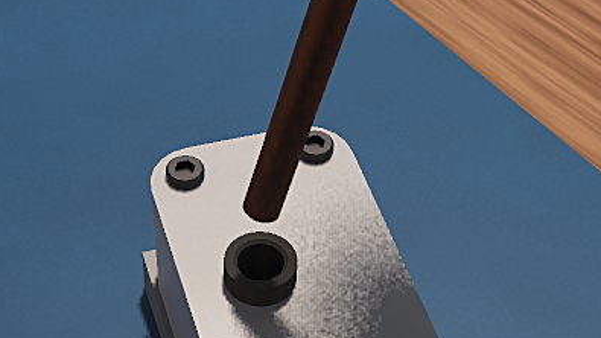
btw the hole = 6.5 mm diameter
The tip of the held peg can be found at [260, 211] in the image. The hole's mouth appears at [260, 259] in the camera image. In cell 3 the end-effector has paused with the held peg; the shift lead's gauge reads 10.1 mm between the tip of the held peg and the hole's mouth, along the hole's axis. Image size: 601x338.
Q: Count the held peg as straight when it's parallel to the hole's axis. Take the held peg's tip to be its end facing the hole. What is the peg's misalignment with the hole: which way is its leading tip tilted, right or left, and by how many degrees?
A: Left, 13 degrees
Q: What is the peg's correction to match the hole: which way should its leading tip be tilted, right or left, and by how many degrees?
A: Right, 13 degrees
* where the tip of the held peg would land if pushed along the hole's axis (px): [258, 260]
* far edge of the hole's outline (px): [261, 241]
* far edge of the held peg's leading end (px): [260, 198]
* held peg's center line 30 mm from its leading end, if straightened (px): [267, 29]
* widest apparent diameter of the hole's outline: 47 px
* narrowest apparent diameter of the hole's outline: 37 px
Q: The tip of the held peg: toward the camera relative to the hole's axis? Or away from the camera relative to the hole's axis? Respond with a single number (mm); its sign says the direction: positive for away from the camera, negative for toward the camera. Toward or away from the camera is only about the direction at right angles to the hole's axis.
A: -0.1
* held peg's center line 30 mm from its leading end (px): [327, 17]
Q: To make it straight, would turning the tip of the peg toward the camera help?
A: No
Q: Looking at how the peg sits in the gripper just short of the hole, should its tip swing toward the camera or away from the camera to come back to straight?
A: Its tip should swing 7° away from the camera.
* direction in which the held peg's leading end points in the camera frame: [-0.27, 0.65, 0.71]
